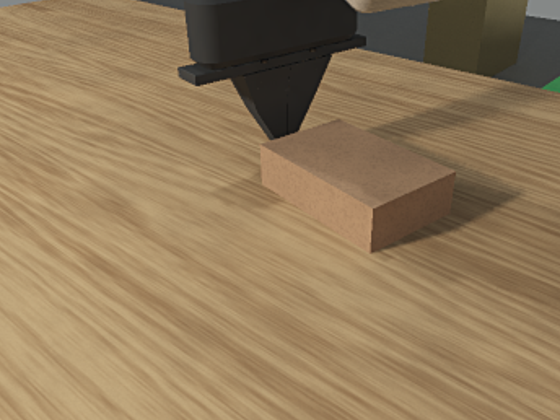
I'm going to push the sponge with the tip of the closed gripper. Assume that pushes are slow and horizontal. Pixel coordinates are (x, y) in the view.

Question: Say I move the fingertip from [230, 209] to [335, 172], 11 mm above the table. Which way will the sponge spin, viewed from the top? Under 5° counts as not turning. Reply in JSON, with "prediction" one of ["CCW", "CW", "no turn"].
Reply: {"prediction": "CW"}

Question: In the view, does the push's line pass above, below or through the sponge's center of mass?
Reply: Above it

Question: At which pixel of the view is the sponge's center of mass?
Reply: [352, 178]

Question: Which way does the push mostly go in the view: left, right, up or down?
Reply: right
